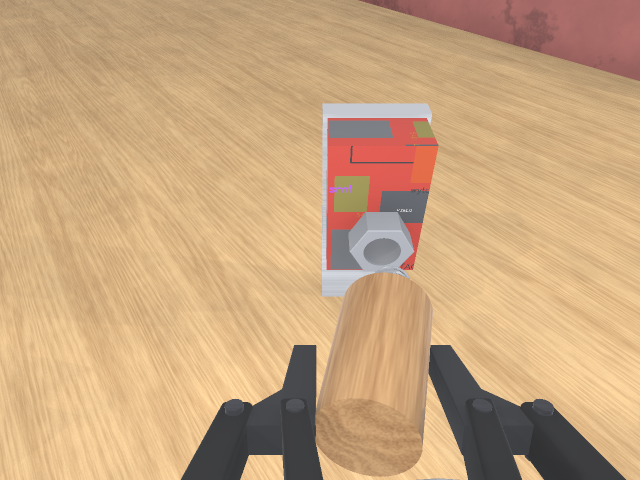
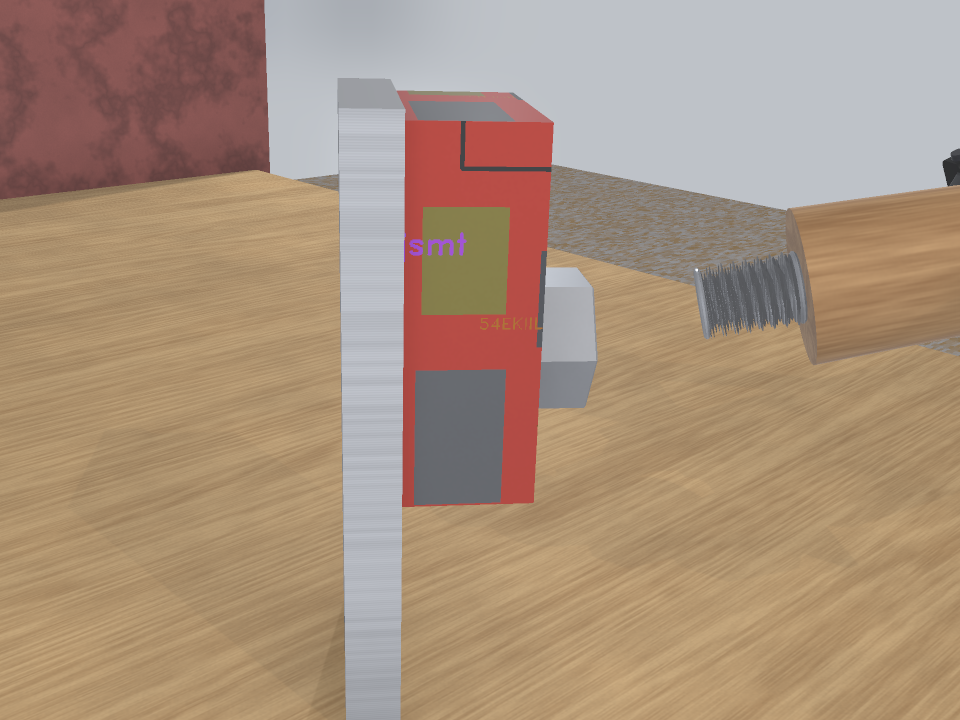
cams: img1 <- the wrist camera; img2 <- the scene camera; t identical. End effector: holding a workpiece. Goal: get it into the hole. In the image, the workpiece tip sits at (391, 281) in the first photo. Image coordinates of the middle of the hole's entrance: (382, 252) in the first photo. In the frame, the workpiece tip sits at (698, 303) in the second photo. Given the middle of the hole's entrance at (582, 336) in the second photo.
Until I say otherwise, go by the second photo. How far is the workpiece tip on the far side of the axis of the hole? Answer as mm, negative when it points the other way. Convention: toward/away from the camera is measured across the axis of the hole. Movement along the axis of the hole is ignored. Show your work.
The second photo: tip at (698, 303), hole at (582, 336)
The first photo: tip at (391, 281), hole at (382, 252)
Let g be the gap along the axis, d the offset away from the second photo's camera, and s the offset downward in the second photo
s ≈ -6.7 mm
In the second photo it looks 24.7 mm out along the axis: 0.98 g - 0.22 d = 24.7
In the first photo it looks 1.8 mm across the axis (right is positive): 0.87 d - 0.5 s = 1.8
Solving: g = 24.8 mm, d = -1.8 mm
=> -1.8
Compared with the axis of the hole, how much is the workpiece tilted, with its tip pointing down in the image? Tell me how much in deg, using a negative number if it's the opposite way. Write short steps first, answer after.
Tip at (698, 303)
50 mm back along its center line: (945, 262)
If it were straight, that would be at (920, 302)
The difference has a component of 37.3 px up in the image
At about 4.74 px/mm, that's 37.3 / 4.74 = 7.9 mm
Its rear end leans asin(7.9 / 50) = 9° that way, so its tip points down in the image
=> 9
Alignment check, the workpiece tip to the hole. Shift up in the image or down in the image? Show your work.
Tip at (698, 303), hole at (582, 336)
Gap along the axis ≈ 24.9 mm
Pushed straight in, it lands at (583, 304)
Its miss has a component of 31.9 px up in the image
Scale that way ≈ 4.76 px/mm
Offset = 31.9 / 4.76 = 6.7 mm
=> Down
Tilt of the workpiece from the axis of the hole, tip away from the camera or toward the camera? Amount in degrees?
Away, 17°
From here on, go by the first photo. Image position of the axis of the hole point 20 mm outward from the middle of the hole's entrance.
(387, 283)
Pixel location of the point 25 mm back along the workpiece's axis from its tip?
(385, 317)
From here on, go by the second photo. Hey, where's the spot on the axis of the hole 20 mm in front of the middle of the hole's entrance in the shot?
(673, 335)
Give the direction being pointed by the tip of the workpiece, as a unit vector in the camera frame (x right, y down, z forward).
[-0.97, 0.16, 0.18]
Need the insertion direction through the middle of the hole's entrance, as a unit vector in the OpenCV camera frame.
[-0.99, 0.01, -0.13]
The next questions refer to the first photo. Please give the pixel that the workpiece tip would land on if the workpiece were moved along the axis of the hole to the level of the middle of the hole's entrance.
(384, 241)
